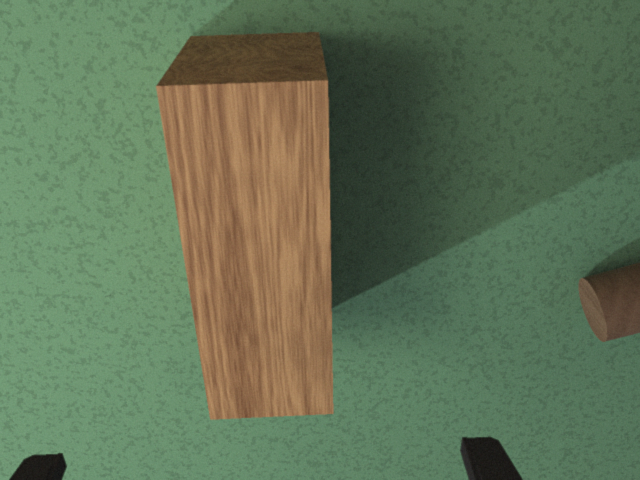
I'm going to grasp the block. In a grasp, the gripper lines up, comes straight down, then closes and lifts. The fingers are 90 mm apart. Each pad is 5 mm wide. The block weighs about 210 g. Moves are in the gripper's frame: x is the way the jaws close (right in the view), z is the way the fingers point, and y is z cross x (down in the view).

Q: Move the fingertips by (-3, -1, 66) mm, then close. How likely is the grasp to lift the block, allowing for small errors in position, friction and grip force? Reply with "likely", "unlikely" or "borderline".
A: borderline
